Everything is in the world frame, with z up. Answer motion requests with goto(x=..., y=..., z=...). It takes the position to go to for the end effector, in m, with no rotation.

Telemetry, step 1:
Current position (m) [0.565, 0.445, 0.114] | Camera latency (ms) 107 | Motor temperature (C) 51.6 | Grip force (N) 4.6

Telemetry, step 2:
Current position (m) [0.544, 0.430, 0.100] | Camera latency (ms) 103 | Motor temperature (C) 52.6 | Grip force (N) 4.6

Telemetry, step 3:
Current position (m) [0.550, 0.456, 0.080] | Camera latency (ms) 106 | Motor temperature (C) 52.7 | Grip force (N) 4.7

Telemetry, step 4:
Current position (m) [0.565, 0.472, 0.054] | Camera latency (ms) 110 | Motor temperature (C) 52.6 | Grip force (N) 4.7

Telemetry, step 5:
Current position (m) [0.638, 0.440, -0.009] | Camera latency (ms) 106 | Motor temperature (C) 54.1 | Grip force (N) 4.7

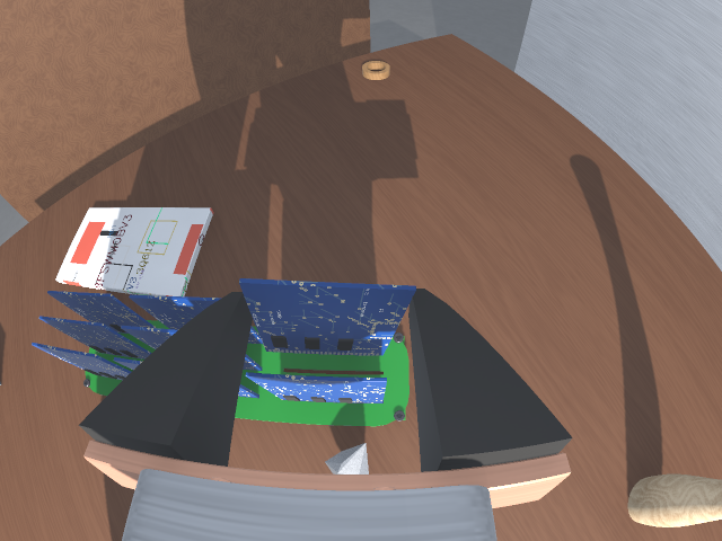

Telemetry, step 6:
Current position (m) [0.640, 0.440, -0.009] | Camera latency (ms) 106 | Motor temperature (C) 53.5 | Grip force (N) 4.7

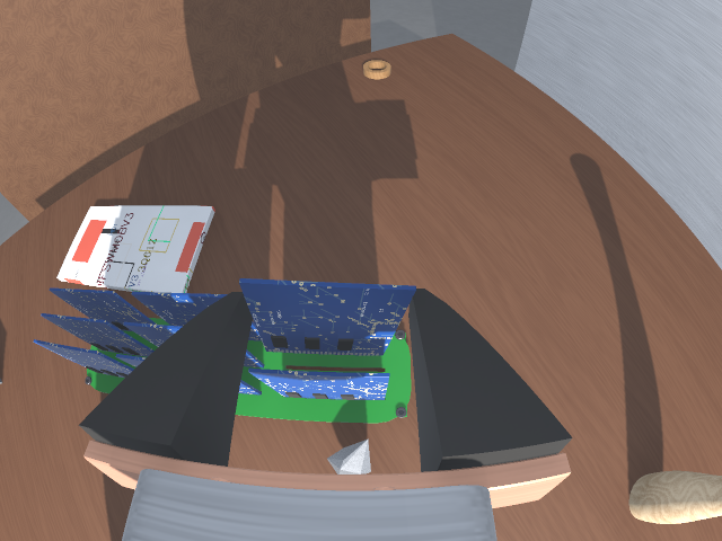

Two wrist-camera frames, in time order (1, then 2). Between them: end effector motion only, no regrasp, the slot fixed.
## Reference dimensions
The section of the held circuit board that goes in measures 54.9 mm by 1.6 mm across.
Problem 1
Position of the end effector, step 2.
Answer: [0.544, 0.430, 0.100]

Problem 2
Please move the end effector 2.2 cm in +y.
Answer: goto(x=0.640, y=0.462, z=-0.009)
